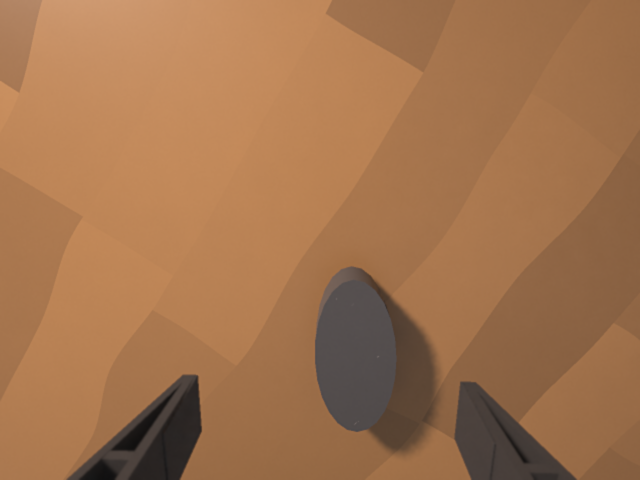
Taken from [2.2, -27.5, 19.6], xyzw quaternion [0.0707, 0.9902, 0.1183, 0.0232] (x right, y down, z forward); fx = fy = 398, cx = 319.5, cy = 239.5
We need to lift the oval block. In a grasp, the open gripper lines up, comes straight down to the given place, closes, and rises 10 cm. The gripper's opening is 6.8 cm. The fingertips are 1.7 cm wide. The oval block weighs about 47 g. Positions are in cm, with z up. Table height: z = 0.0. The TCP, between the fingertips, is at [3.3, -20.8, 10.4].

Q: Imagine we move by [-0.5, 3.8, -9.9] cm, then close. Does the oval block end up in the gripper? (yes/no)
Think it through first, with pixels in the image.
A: Open fingertips: [285, 345] and [414, 348]
Their height above the table: 0.5 cm
Way in: clear.
The fingers overlap it by 1.6 cm from their tips.
Width at the pads: 3.9 cm
Once gripped, the pads press on it head-on.
Weight: about 47 g
Center of mass: [354, 348], 0.2 cm horizontally from the middle of where it's gripped
The pads can hold that.
Answer: yes

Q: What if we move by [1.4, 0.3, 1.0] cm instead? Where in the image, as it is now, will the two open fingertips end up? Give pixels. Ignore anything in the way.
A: [134, 443] and [410, 451]

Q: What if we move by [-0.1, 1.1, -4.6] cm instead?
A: [246, 352] and [424, 357]
